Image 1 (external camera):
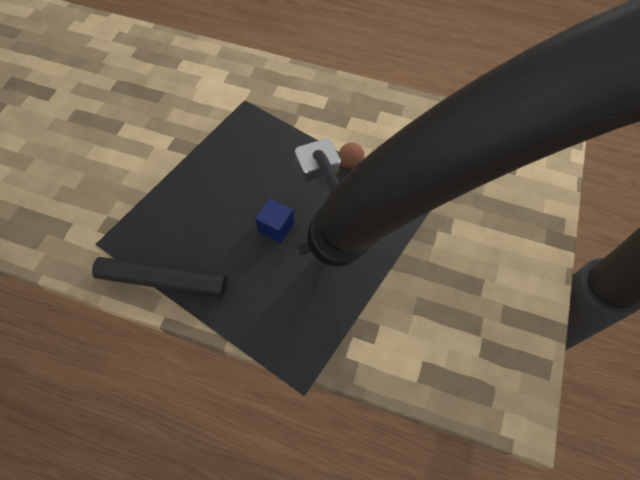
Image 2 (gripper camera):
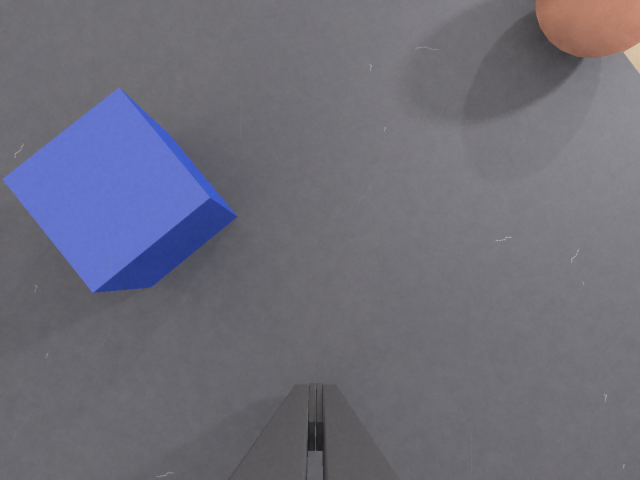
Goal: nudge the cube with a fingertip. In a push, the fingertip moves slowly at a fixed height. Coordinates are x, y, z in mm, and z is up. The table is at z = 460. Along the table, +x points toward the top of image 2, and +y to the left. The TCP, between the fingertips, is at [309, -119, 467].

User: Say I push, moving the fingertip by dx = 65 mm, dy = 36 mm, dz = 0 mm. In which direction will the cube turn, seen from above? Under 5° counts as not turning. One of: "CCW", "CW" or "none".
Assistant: CCW
